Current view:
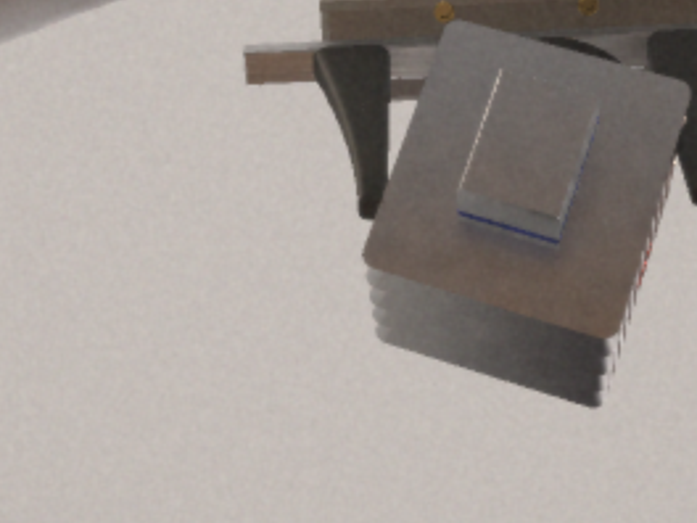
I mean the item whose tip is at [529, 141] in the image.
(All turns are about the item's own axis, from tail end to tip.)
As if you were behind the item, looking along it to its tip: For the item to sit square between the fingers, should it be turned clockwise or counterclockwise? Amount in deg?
20 degrees clockwise
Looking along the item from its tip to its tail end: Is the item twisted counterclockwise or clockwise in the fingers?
clockwise
